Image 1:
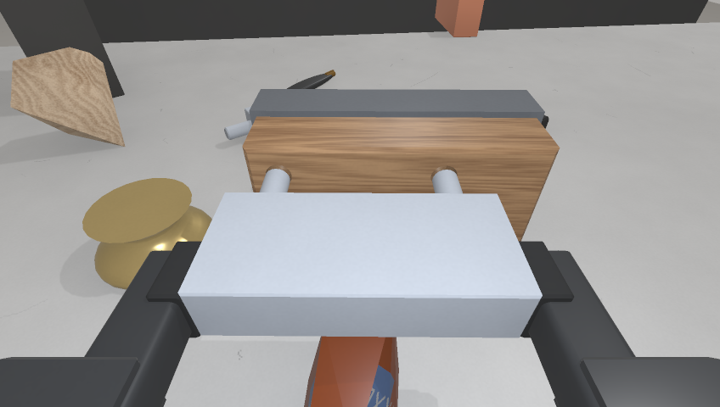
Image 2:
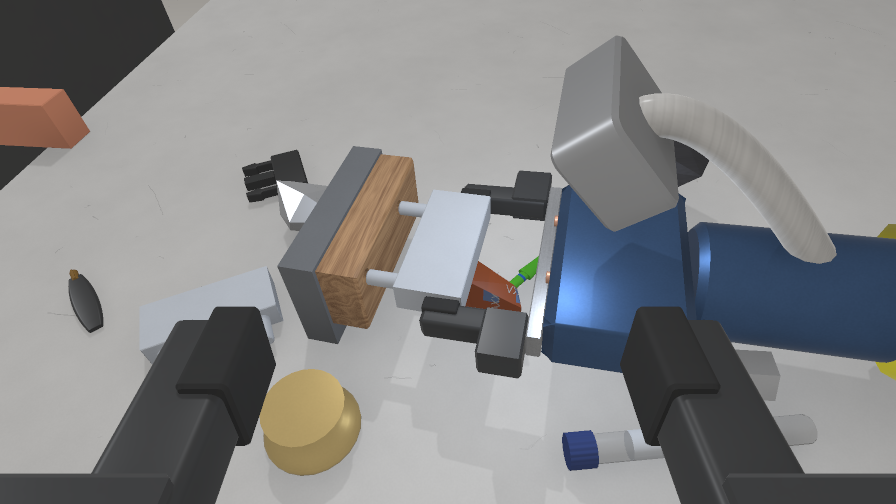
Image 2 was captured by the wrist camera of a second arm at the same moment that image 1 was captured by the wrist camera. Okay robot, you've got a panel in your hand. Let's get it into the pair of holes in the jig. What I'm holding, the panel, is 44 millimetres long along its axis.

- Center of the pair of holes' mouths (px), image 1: [361, 176]
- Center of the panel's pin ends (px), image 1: [361, 178]
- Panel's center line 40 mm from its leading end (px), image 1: [359, 299]
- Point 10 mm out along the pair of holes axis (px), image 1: [361, 198]
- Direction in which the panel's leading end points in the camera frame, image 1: [0.01, -0.65, 0.76]
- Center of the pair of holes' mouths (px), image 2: [383, 239]
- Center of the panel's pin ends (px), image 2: [385, 240]
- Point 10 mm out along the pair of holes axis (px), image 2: [403, 242]
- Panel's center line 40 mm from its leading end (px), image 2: [468, 252]
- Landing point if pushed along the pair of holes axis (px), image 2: [383, 239]
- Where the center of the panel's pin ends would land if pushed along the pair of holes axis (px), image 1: [361, 176]
